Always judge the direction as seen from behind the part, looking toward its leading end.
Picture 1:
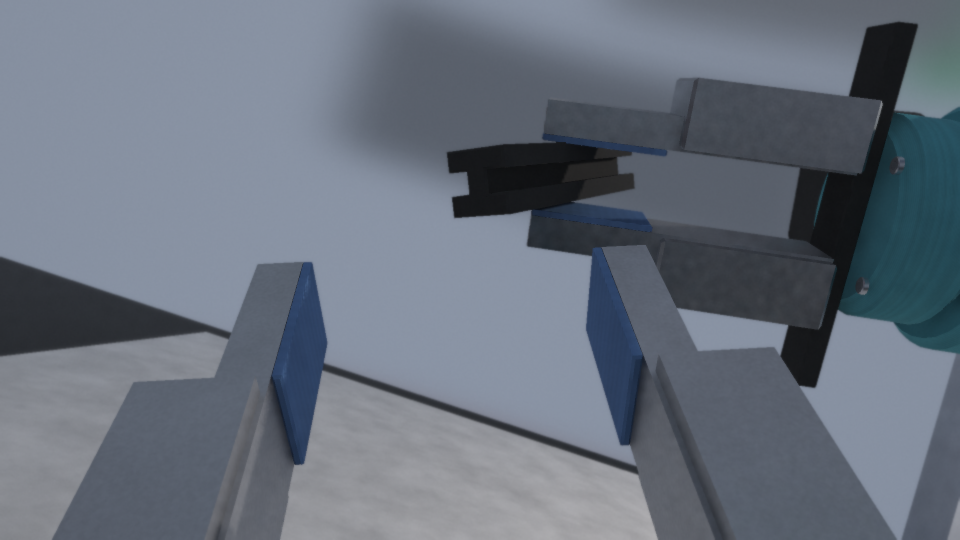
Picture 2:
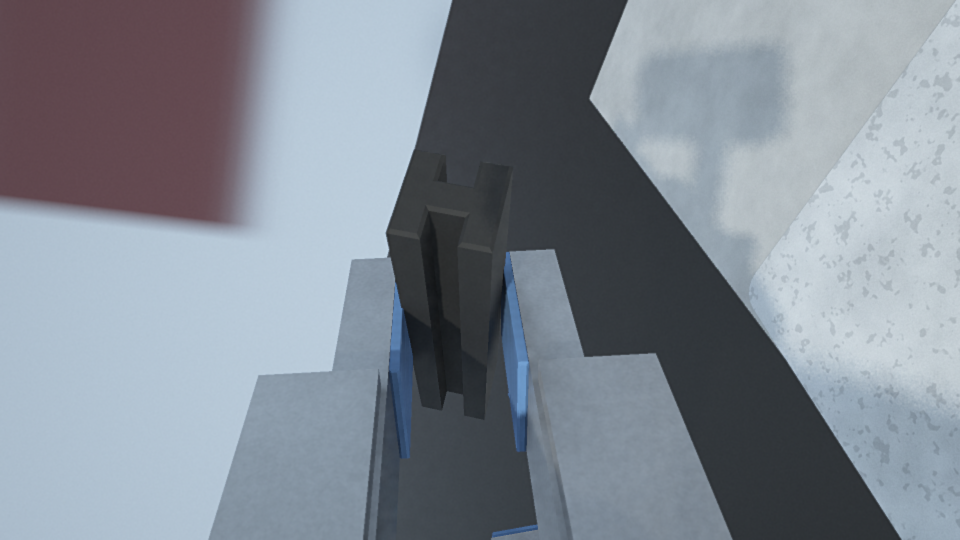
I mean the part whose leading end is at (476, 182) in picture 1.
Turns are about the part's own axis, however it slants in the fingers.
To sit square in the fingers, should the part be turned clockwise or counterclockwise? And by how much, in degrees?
16° counterclockwise
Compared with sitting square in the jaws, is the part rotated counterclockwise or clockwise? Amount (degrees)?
16° clockwise
